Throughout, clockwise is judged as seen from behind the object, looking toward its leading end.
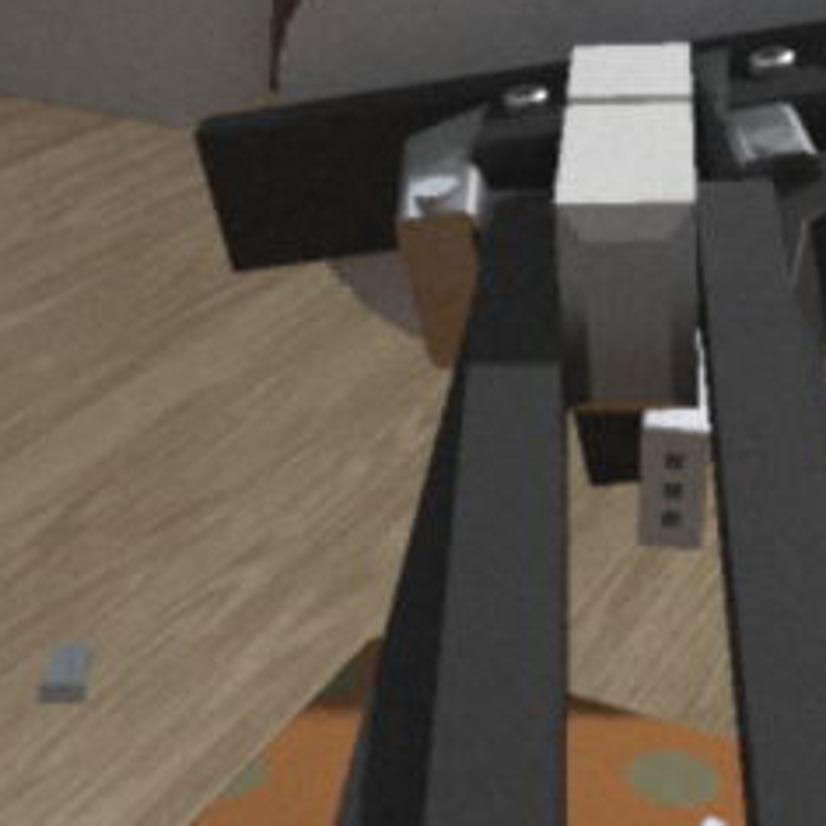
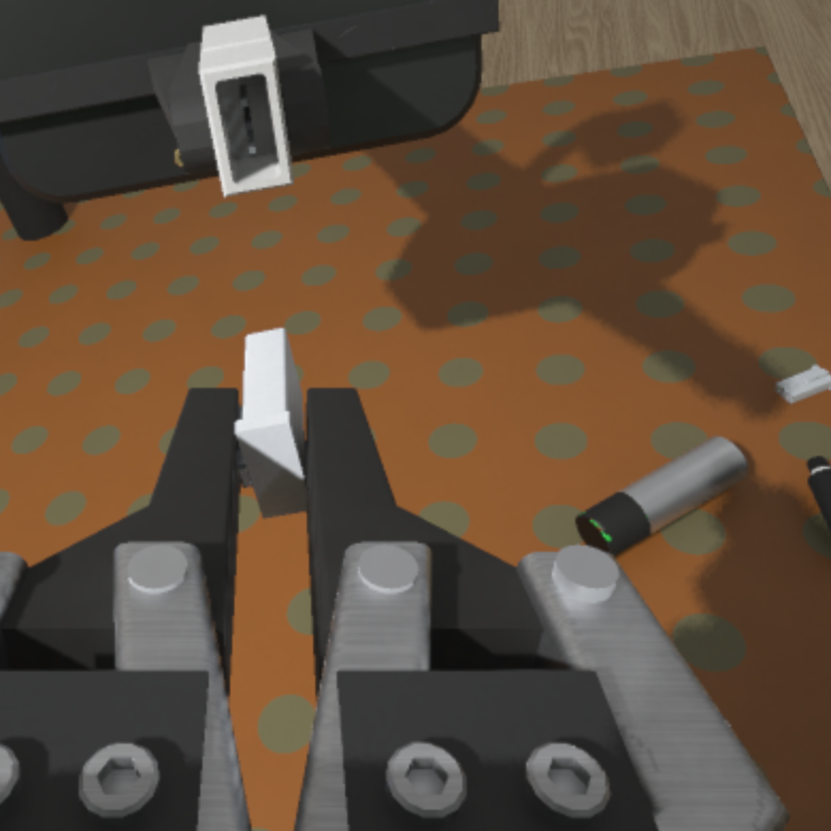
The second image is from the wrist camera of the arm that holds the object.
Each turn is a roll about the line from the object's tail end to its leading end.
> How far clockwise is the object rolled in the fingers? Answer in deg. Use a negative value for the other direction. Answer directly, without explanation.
-13.0

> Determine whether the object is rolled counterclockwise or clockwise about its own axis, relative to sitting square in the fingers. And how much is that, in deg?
13.0° counterclockwise
